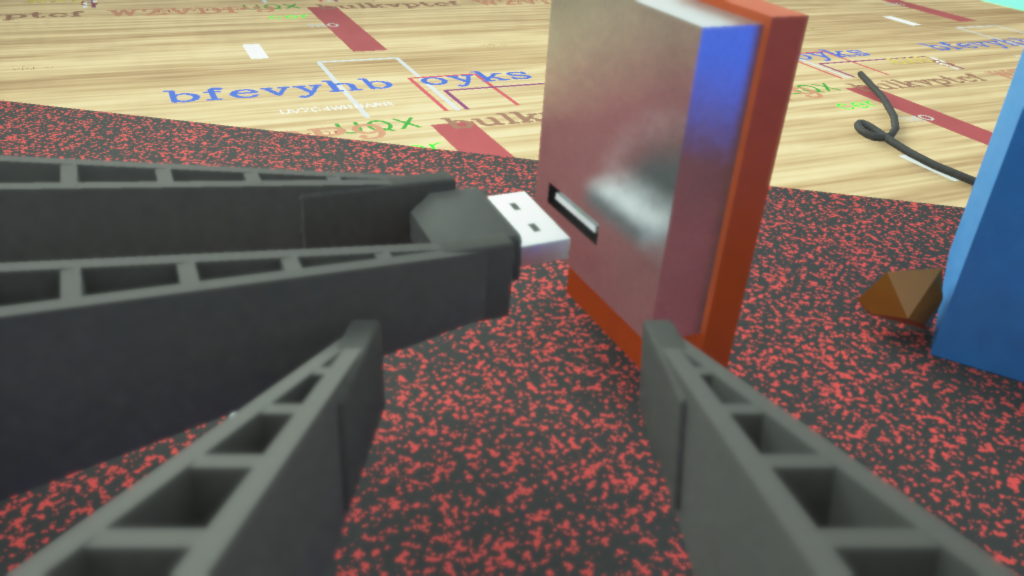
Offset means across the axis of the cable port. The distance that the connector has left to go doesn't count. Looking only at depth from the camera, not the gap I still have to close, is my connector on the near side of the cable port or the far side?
It's on the near side.
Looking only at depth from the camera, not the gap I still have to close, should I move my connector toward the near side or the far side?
Toward the far side.
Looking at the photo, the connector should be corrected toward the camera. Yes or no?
No
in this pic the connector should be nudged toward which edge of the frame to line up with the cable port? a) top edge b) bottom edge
a
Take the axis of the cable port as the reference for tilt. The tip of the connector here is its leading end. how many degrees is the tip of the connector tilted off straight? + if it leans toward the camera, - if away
+2.2°
